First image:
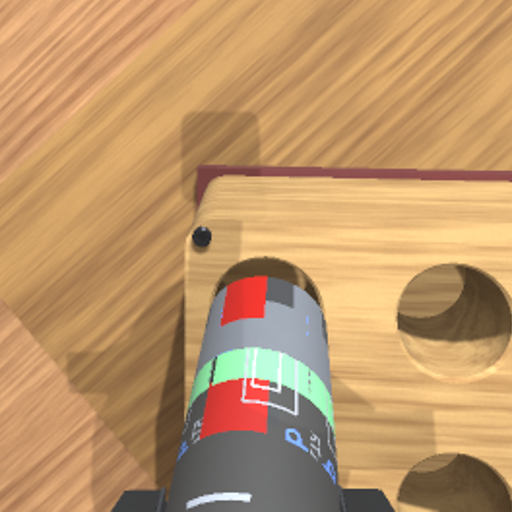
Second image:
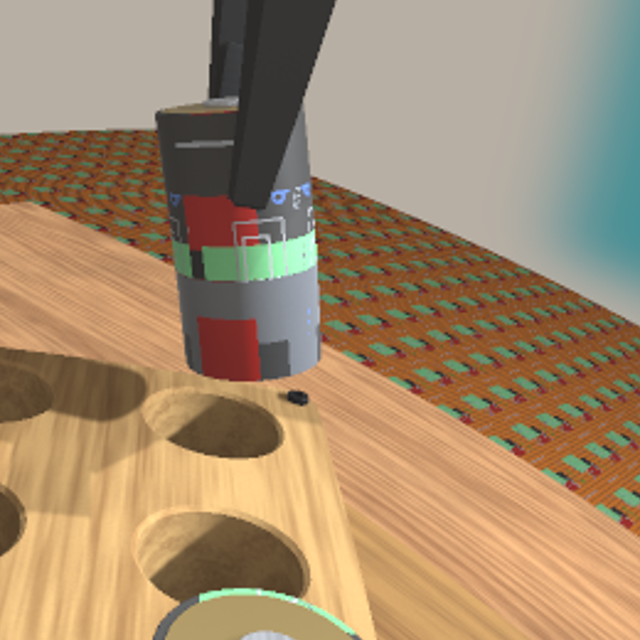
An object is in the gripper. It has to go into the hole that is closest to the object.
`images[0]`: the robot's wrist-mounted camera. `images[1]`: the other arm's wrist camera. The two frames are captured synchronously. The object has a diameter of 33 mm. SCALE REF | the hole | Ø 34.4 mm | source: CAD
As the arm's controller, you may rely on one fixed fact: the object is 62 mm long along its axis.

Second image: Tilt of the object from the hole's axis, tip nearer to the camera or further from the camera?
nearer
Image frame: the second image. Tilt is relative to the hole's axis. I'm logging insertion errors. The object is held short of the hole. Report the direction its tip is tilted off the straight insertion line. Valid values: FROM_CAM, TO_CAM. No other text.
TO_CAM
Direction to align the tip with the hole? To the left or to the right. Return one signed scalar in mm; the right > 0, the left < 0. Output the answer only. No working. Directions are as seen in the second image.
-6.3
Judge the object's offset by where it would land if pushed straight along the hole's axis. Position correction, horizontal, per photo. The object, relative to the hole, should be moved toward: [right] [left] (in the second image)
Left
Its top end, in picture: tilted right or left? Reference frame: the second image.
left
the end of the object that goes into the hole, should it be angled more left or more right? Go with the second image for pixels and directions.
left
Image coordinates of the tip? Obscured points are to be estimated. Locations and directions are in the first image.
[266, 326]
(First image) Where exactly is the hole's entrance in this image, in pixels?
[266, 314]
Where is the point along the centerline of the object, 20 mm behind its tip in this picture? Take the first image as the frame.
[262, 391]
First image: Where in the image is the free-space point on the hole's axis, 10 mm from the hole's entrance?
[266, 332]
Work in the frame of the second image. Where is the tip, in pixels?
[253, 357]
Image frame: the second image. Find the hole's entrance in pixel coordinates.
[213, 420]
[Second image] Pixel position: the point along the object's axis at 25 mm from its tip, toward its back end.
[245, 257]
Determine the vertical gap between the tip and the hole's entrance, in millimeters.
18.7
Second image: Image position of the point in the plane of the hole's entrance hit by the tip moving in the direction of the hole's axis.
[238, 424]
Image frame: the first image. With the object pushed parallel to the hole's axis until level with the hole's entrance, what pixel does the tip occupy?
[265, 294]
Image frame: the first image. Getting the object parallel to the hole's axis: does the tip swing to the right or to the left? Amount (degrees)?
4° left
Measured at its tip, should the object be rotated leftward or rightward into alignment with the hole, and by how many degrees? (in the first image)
Leftward, 4°
